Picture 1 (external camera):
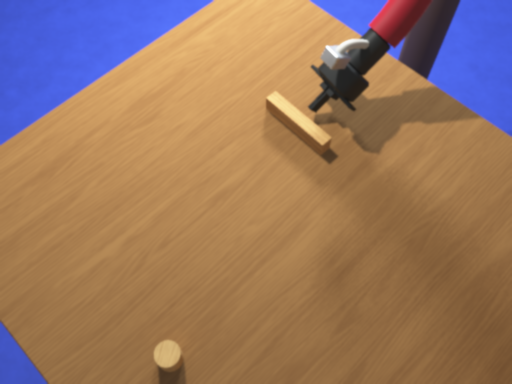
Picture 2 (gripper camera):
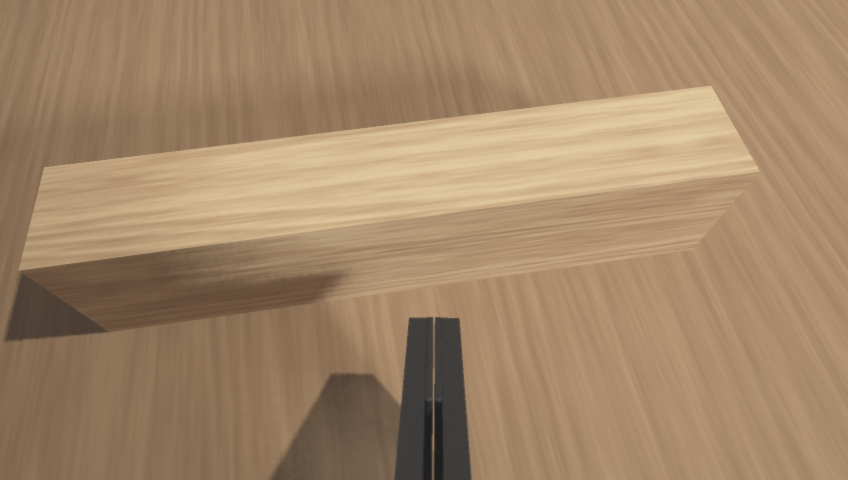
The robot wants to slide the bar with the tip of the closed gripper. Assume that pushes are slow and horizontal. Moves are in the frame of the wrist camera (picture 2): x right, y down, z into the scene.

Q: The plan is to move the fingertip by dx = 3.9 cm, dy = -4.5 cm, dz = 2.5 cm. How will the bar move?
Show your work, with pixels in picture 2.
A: The push goes from [433, 371] to [604, 144].
In picture 2, it goes mostly up.
The center of mass is at [401, 212]. Projected to the push's height, it's at [400, 207].
The push's line passes right of the center of mass.
Pushing up, right of the center of mass, turns it counterclockwise.
Answer: It slides, and turns counterclockwise by about 20° (seen from above).
